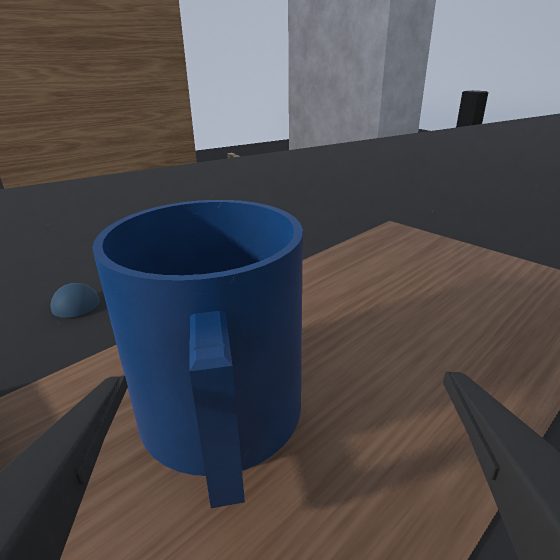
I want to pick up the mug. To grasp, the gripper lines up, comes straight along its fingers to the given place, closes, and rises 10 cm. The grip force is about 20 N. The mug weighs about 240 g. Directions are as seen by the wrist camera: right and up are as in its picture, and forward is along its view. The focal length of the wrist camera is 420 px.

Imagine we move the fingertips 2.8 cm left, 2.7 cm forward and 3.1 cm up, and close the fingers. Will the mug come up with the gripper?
No.

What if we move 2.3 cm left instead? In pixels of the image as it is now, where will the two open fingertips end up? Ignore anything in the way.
[41, 380] and [357, 376]

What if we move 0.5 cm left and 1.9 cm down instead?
[107, 452] and [423, 448]

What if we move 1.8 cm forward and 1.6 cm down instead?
[147, 417] and [421, 413]
